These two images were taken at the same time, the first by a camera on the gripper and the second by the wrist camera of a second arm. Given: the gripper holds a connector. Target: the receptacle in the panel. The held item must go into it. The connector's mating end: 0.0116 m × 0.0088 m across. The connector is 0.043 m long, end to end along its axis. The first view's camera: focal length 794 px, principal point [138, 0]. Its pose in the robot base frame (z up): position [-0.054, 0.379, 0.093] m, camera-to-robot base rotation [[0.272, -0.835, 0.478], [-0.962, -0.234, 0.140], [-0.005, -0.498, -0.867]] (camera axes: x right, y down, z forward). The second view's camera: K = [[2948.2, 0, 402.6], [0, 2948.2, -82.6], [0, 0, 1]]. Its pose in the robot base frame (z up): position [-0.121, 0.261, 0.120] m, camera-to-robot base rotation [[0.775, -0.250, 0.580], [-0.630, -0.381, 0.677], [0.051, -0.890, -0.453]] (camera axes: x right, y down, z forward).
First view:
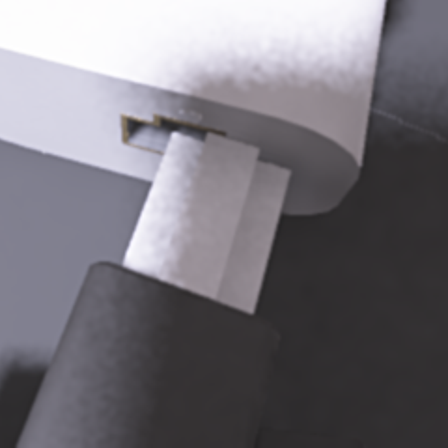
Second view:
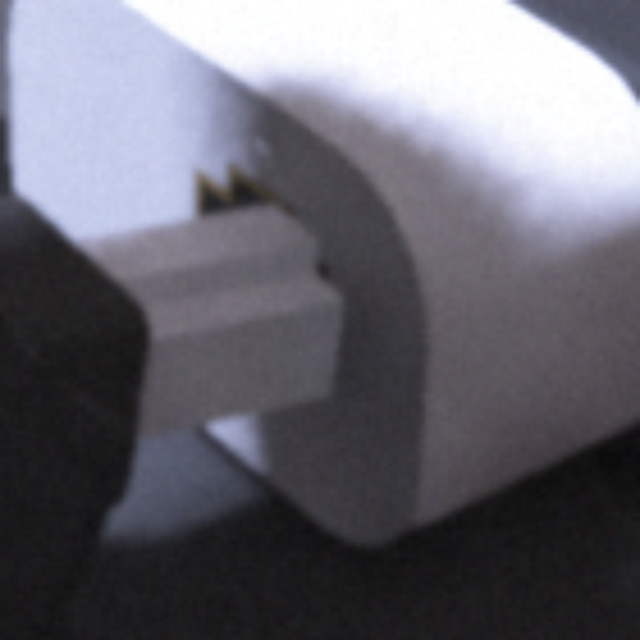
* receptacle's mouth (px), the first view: [186, 146]
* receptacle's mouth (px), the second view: [257, 274]
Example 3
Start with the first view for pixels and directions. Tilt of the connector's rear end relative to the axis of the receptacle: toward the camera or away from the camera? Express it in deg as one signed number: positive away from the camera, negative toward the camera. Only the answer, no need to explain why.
-8
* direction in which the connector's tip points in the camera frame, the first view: [0.34, -0.74, 0.58]
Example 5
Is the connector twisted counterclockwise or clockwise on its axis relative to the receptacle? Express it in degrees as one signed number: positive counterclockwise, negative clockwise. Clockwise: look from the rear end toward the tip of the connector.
1
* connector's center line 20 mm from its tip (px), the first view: [162, 370]
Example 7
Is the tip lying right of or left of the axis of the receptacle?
right
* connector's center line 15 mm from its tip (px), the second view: [73, 345]
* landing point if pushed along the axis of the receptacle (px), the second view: [301, 296]
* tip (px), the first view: [227, 164]
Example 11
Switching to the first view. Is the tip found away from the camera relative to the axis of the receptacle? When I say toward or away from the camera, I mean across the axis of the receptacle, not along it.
no
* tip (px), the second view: [287, 301]
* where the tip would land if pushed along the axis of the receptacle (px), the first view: [230, 154]
